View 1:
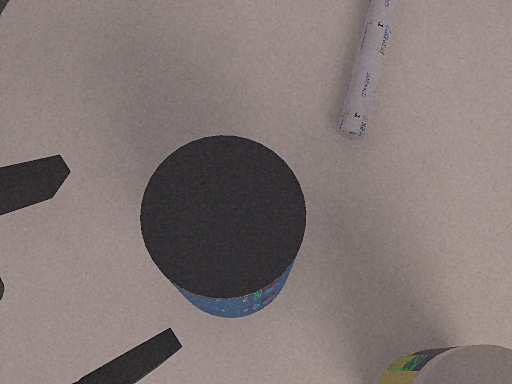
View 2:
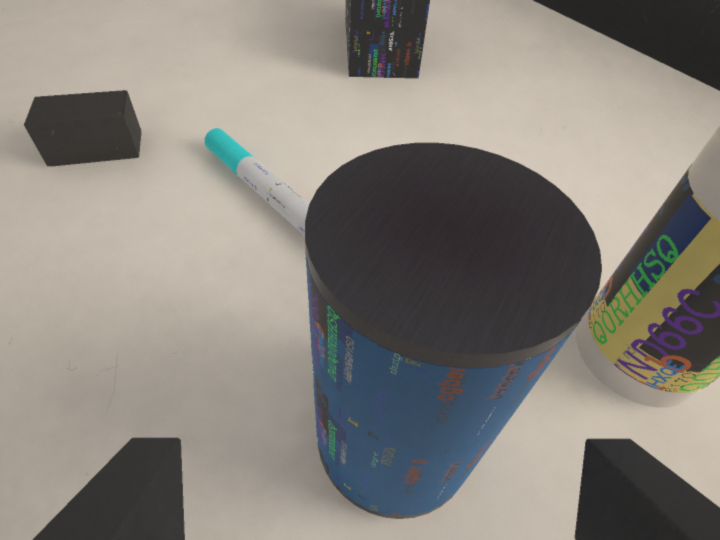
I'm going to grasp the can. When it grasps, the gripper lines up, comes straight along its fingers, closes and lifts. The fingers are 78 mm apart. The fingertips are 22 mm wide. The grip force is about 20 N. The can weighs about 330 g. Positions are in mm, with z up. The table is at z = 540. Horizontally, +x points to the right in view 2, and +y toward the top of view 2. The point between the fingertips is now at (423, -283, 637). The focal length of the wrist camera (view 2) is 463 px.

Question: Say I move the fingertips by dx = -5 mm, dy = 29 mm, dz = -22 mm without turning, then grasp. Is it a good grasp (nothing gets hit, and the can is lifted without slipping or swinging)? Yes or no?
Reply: No

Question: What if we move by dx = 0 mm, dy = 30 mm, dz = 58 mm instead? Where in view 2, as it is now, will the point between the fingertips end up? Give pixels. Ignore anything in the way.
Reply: (414, 150)

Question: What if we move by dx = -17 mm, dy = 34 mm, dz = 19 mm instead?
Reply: (309, 294)

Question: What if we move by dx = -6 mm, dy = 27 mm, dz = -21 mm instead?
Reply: (352, 407)

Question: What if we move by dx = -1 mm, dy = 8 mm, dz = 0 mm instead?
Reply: (377, 447)

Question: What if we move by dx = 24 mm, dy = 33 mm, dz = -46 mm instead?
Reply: (444, 423)

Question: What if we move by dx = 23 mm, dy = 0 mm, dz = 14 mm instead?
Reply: (526, 469)
